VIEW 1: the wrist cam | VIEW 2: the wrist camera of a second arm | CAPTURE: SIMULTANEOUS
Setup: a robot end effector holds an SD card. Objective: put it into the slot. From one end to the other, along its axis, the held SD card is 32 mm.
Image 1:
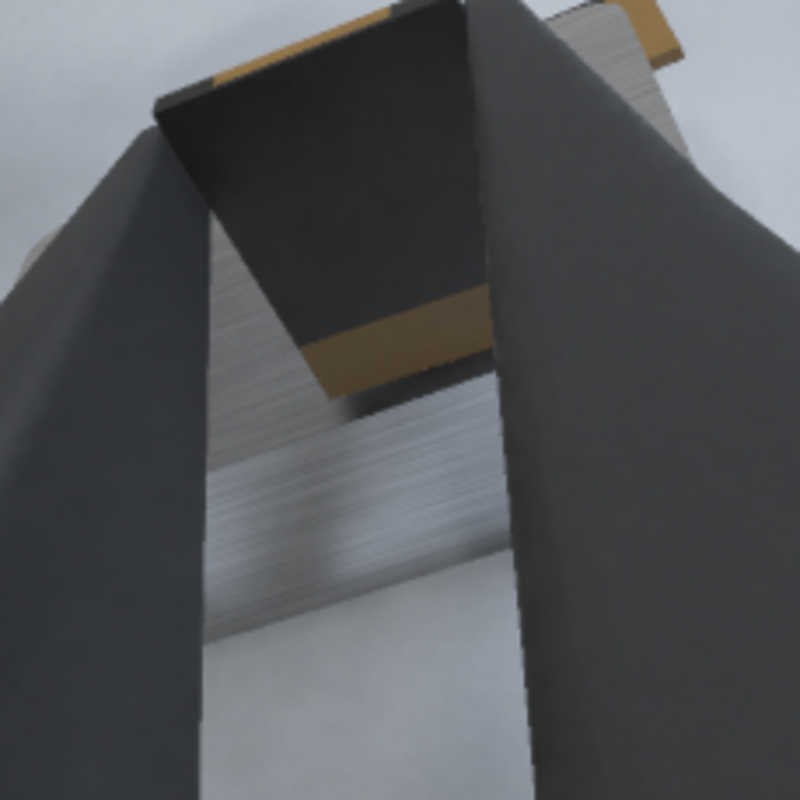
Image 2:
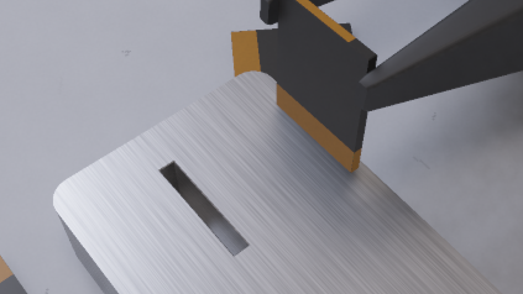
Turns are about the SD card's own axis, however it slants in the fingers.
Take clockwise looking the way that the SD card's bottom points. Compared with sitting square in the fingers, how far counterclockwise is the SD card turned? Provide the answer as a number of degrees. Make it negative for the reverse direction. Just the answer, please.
0.0
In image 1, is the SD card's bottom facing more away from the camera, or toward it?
away
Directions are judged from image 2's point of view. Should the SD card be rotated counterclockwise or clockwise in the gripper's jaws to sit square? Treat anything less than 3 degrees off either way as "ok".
ok
